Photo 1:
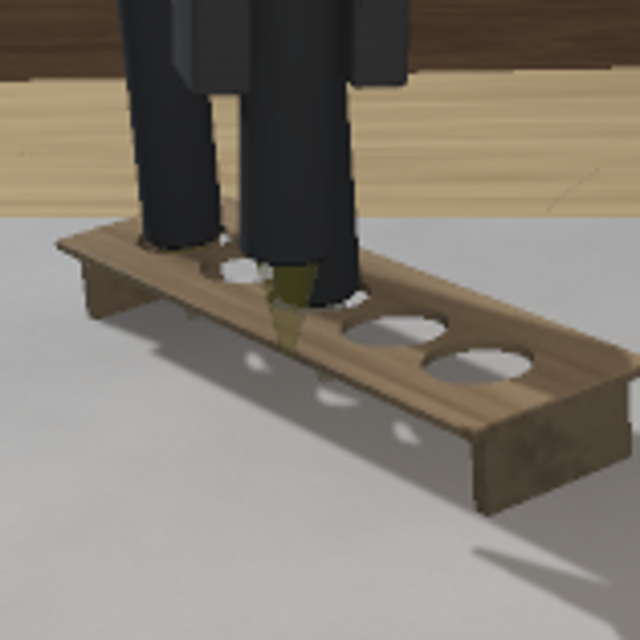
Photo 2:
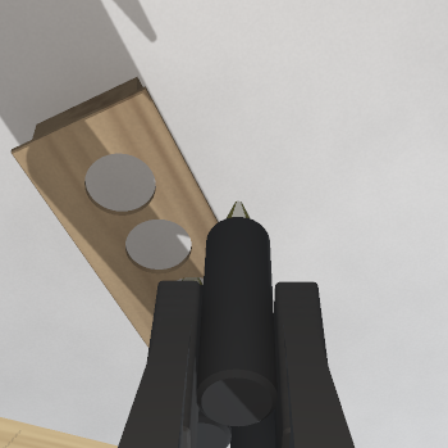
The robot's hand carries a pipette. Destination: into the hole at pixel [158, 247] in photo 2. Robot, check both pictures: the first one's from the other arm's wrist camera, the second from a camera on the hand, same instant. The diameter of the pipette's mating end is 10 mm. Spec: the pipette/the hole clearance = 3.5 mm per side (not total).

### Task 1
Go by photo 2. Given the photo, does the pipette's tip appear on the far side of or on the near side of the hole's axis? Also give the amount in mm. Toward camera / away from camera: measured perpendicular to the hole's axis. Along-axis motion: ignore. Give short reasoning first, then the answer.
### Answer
Photo 2: tip at [238, 204], hole at [158, 247]
Photo 1: tip at [287, 352], hole at [394, 326]
Let g be the gap along the axis, d the offset away from photo 2's camera, and s the offset to the right in photo 2
s ≈ 20.6 mm
In photo 2 it looks -10.4 mm out along the axis: 0.58 g + 0.81 d - 0.08 s = -10.4
In photo 1 it looks -2.7 mm out along the axis: 0.93 g + 0.36 d - 0.1 s = -2.7
Solving: g = 4.8 mm, d = -14.3 mm
Answer: Near side, 14.3 mm

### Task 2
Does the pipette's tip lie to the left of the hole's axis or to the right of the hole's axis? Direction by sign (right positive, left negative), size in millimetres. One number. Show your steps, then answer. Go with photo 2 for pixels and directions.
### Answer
Tip at [238, 204], hole at [158, 247]
Gap along the axis ≈ 4.7 mm
Pushed straight in, it lands at [236, 194]
Its miss has a component of 81.8 px right
Scale that way ≈ 3.97 px/mm
Offset = 81.8 / 3.97 = 20.6 mm
Answer: 20.6

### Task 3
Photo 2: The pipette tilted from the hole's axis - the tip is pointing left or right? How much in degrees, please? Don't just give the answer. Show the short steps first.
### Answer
Tip at [238, 204]
50 mm back along its center line: [237, 346]
If it were straight, that would be at [260, 346]
The difference has a component of 23.2 px left
At about 5.3 px/mm, that's 23.2 / 5.3 = 4.4 mm
Its back end leans asin(4.4 / 50) = 5° that way, so its tip points right
Answer: Right, 5°
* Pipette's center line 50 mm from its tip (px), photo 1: [288, 17]
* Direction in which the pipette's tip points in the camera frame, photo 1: [0.00, 0.92, 0.40]
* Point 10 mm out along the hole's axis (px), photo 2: [158, 270]
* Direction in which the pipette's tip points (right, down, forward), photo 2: [0.04, -0.63, 0.77]
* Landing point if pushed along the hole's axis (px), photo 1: [289, 380]
